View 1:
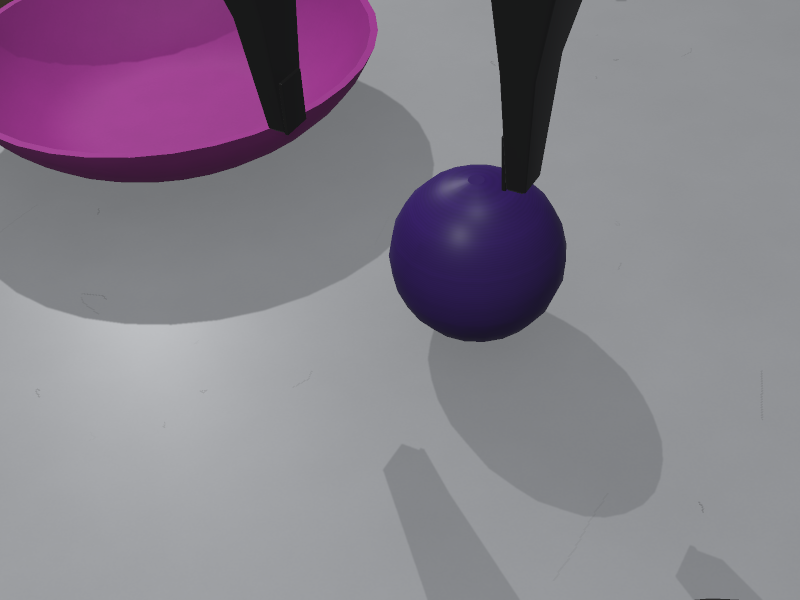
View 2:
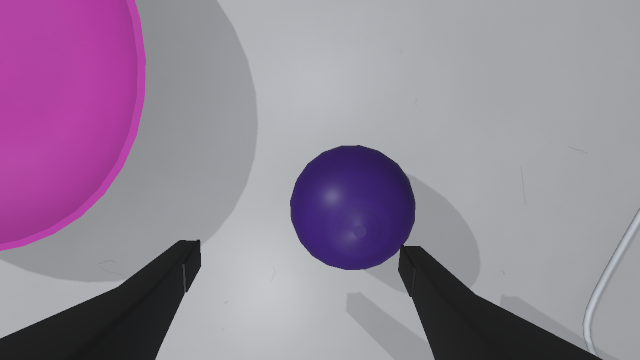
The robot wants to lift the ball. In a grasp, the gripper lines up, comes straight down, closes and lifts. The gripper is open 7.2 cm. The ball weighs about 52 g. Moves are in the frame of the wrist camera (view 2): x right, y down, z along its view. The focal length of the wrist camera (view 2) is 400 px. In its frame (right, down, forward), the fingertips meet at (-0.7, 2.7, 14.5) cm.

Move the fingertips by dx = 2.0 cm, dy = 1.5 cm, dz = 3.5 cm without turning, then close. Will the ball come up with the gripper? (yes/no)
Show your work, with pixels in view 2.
Open fingertips: (268, 272) and (427, 275)
Their height above the table: 3.3 cm
Way in: clear.
The fingers overlap it by 0.6 cm from their tips.
They meet a corner or a slope.
That's too steep for friction to hold.
Answer: no
